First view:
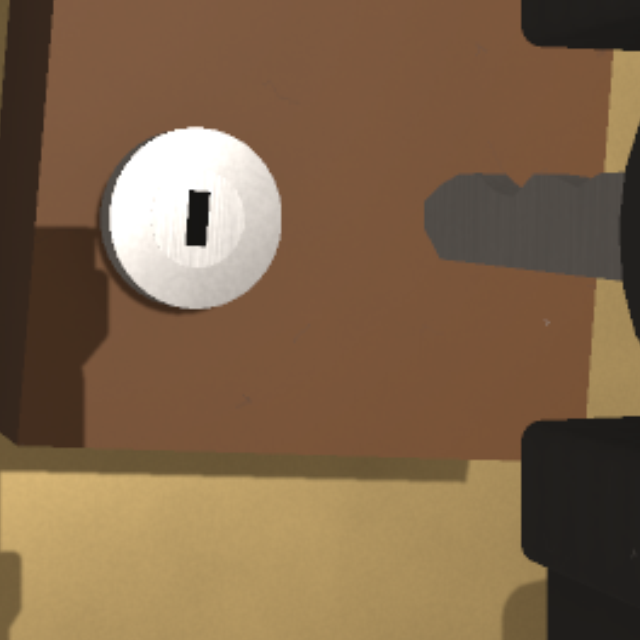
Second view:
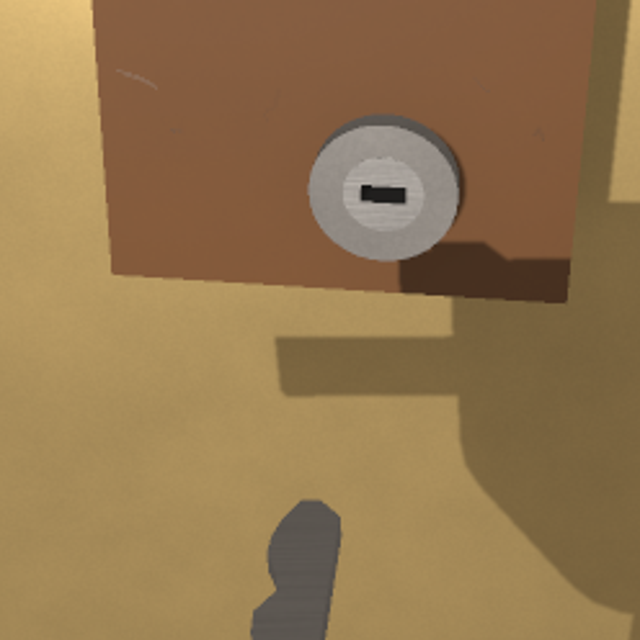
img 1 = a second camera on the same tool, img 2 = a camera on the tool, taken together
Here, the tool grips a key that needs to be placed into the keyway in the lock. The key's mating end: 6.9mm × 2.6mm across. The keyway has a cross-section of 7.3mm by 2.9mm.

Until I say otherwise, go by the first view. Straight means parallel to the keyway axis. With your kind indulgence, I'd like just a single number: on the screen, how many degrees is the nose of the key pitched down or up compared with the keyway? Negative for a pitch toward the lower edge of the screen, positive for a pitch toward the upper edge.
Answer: +2°

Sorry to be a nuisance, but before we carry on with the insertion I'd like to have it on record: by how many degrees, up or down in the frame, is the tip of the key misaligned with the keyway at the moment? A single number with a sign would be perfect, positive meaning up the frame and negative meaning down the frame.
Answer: +2°

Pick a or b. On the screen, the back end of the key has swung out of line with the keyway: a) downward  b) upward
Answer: a

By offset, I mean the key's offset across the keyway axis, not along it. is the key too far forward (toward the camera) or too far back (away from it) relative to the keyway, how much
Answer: too far forward, 3.4 mm

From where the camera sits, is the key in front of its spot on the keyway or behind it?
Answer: in front

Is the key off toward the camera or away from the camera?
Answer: toward the camera

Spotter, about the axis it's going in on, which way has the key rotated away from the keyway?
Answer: Counterclockwise

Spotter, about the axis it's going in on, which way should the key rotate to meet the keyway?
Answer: Clockwise

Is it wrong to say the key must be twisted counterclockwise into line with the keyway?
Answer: Yes
